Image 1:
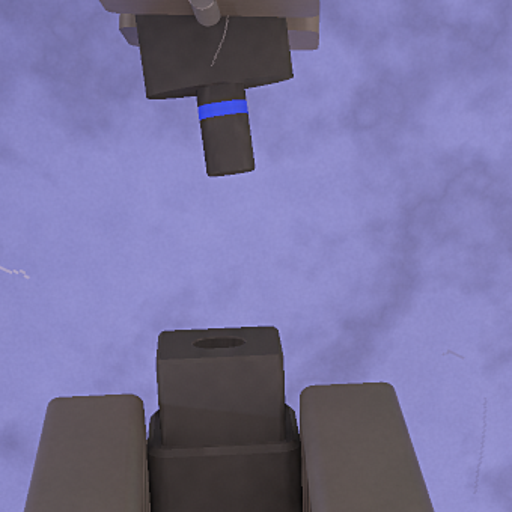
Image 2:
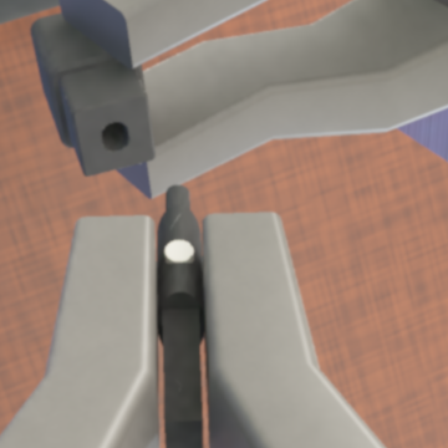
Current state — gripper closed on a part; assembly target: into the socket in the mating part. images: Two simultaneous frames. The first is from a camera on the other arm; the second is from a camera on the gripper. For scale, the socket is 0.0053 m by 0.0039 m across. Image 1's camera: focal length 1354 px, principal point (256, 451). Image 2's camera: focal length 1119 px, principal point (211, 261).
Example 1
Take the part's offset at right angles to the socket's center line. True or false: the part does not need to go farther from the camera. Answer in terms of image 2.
False

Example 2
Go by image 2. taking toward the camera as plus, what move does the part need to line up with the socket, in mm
-1 mm

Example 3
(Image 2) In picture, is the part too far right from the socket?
Yes

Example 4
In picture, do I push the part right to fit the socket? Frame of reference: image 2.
No

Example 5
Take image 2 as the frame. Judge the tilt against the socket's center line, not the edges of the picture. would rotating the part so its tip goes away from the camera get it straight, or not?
yes

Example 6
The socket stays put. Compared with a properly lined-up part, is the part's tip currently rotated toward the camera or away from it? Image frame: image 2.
The tip is rotated 2° toward the camera.

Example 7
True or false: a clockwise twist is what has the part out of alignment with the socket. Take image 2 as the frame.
True

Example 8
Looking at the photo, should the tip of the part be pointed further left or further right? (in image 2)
It should be pointed further left.

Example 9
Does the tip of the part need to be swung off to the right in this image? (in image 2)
No.

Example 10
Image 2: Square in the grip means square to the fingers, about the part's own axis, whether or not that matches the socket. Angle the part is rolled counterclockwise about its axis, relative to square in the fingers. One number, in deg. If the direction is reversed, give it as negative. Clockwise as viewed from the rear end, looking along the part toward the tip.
0
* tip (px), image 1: (231, 173)
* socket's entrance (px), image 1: (218, 342)
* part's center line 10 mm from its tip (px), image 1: (216, 66)
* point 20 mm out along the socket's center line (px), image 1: (209, 144)
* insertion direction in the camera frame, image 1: [0.04, 0.93, 0.36]
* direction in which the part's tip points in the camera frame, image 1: [0.13, 0.99, 0.09]
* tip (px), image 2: (177, 195)
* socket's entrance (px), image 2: (115, 137)
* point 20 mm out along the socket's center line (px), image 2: (151, 224)
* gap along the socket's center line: 18 mm
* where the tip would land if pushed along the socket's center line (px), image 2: (143, 119)
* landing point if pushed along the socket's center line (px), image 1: (239, 353)
